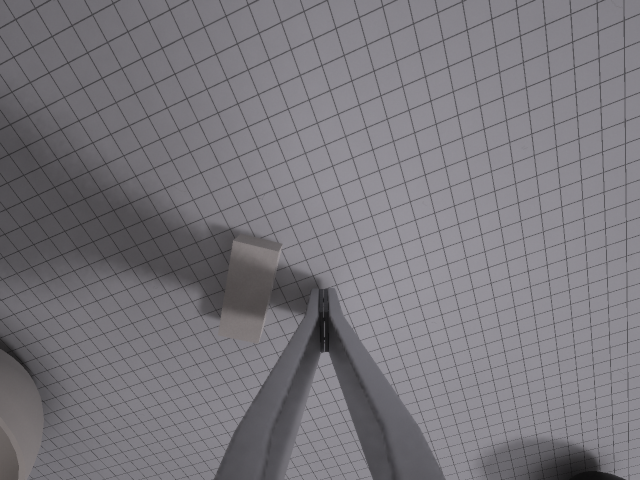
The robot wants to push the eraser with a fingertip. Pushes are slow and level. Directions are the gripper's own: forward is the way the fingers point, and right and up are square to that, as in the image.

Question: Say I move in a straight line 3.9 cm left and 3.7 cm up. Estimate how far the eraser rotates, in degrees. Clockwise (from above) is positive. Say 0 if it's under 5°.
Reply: -44

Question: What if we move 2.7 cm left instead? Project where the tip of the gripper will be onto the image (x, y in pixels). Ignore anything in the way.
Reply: (269, 308)

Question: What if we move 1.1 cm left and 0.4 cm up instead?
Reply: (301, 301)

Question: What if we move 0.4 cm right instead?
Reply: (332, 307)
